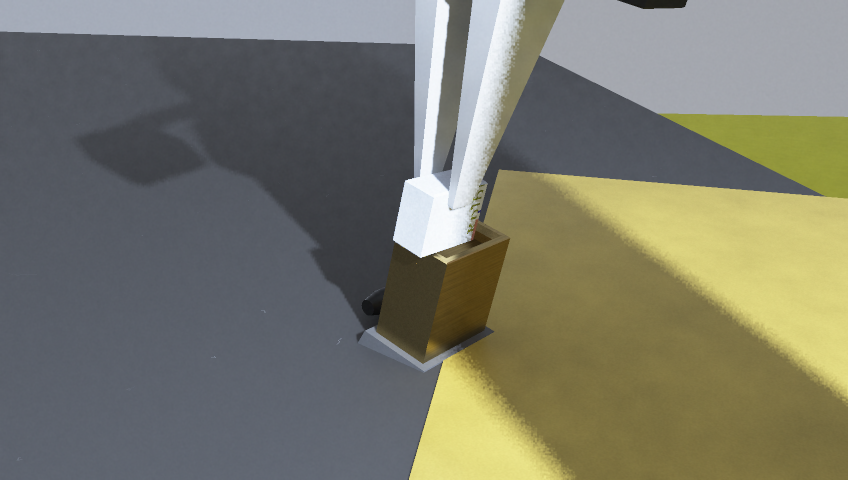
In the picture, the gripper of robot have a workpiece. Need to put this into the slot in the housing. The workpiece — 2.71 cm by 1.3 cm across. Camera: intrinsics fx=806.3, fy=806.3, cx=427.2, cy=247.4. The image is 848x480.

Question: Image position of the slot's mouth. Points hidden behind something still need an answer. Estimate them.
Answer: [455, 235]
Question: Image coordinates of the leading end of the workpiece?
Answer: [433, 241]
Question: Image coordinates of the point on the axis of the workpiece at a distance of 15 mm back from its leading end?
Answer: [442, 202]
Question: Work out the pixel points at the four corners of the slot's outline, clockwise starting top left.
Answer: [414, 236], [463, 218], [493, 234], [445, 254]
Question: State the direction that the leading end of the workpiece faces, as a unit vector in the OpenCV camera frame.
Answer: [-0.20, 0.87, 0.46]
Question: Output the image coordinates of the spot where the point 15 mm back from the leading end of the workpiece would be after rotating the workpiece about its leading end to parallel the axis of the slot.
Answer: [442, 202]
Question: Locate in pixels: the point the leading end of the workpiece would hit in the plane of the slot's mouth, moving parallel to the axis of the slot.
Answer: [433, 241]
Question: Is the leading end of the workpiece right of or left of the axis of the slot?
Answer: Left
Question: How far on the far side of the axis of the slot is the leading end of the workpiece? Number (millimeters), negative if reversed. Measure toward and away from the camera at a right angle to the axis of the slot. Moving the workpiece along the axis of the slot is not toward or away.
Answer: -9.0
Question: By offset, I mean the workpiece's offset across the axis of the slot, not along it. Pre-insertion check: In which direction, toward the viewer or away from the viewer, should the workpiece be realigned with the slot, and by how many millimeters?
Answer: Away from the viewer, 9.0 mm
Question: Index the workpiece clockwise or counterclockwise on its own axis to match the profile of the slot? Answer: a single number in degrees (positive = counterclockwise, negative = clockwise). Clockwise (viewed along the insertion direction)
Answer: 3
